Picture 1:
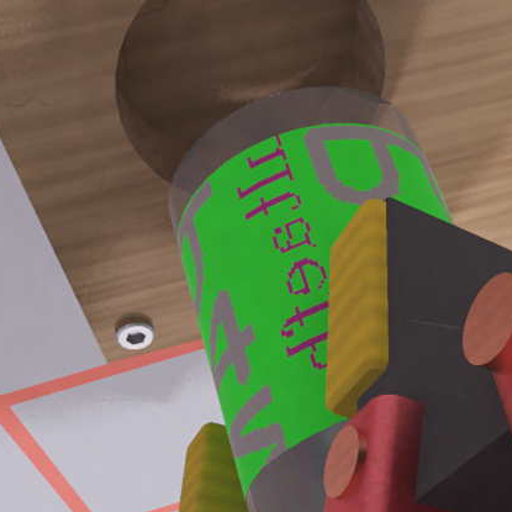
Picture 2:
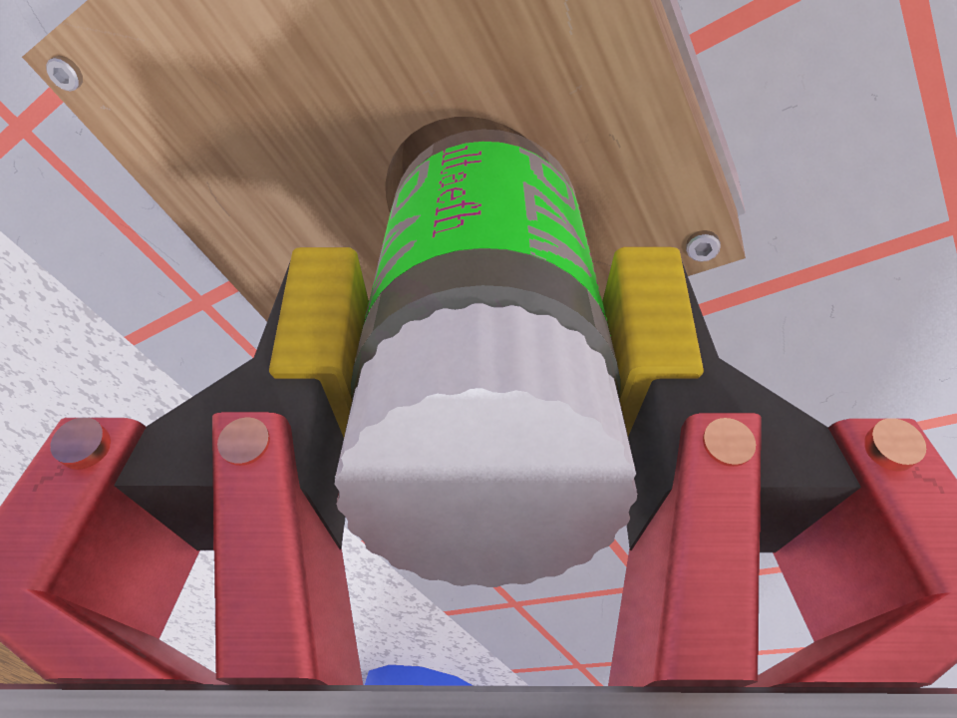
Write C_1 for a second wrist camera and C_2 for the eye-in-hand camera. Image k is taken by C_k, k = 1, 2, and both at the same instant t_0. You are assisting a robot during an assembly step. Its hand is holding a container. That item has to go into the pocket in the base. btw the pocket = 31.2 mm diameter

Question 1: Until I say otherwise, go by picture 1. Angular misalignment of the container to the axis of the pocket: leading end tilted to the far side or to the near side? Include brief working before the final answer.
Leading end at [292, 175]
10 mm back along its center line: [316, 246]
If it were straight, that would be at [316, 234]
The difference has a component of 12.9 px to the far side
At about 6.83 px/mm, that's 12.9 / 6.83 = 1.9 mm
Its back end leans asin(1.9 / 10) = 11° that way, so its leading end points to the near side
=> Near side
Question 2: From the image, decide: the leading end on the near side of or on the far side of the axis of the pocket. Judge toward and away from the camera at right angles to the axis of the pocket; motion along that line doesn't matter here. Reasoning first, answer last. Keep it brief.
Picture 1: leading end at [292, 175], pocket at [255, 90]
Picture 2: leading end at [485, 215], pocket at [472, 204]
Let g be the gap along the axis, d the offset away from picture 1's camera, and s the offset to the right in picture 1
s ≈ 0.2 mm
In picture 1 it looks 9.6 mm out along the axis: 0.56 g + 0.83 d = 9.6
In picture 2 it looks 0.9 mm out along the axis: 0.54 g - 0.73 d - 0.43 s = 0.9
Solving: g = 9.1 mm, d = 5.4 mm
=> Far side
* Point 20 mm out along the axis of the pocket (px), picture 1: [301, 203]
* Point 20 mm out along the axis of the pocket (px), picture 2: [448, 271]
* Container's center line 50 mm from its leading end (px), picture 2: [485, 441]
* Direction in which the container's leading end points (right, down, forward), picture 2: [0.01, -0.62, 0.78]
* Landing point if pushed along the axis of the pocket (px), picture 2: [494, 186]
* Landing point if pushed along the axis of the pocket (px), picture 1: [272, 127]
